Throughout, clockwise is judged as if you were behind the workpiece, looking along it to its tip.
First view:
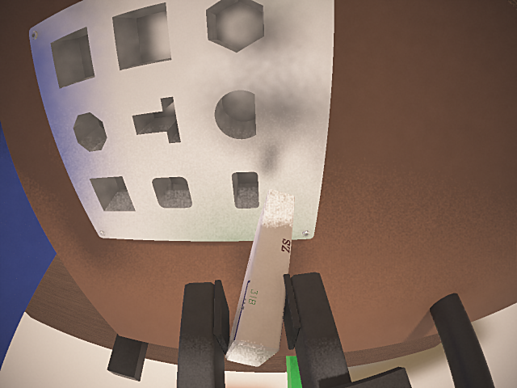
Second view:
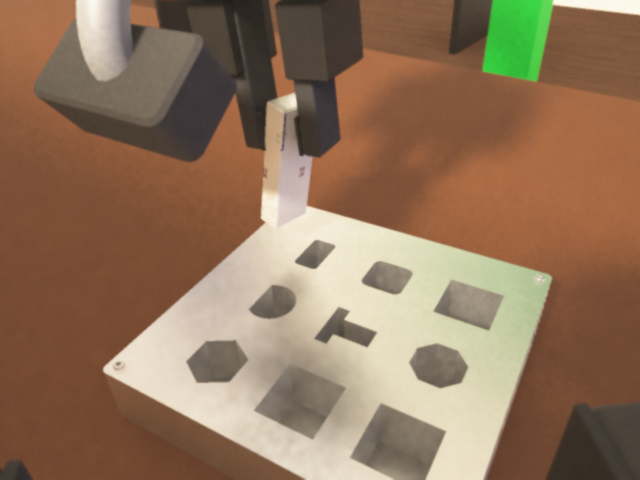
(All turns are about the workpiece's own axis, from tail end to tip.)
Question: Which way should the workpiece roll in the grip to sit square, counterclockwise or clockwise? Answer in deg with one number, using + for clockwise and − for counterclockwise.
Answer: -15
